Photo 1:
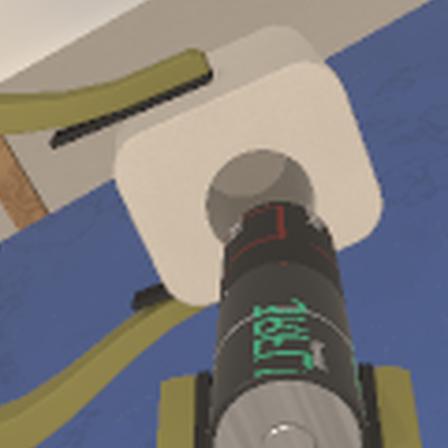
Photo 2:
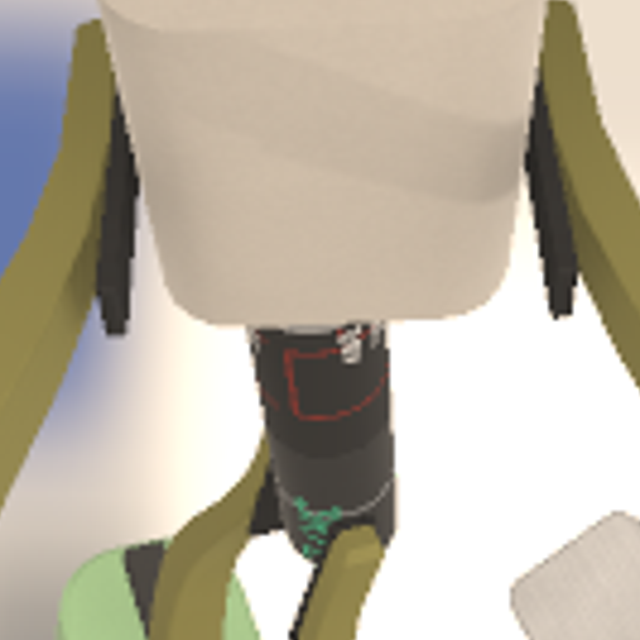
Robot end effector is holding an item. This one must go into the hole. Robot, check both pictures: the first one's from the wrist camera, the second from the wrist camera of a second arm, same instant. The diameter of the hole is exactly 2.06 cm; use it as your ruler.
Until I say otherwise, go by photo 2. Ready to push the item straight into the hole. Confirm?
Not yet. Tilt the item's rear end 5° away from the camera, pivoting on its leading end. Then slide it straight in.
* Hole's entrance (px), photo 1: [260, 205]
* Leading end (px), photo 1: [279, 255]
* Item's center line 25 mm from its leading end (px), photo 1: [281, 313]
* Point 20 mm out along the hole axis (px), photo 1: [272, 238]
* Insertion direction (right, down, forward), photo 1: [-0.09, -0.50, 0.86]
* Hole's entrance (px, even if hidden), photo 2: [299, 140]
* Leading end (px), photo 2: [311, 278]
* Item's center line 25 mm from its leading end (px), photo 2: [324, 384]
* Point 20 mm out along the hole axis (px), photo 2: [306, 238]
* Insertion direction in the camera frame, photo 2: [-0.05, -0.59, -0.80]
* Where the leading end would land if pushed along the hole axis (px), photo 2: [301, 139]
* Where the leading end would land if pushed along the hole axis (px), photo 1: [261, 204]
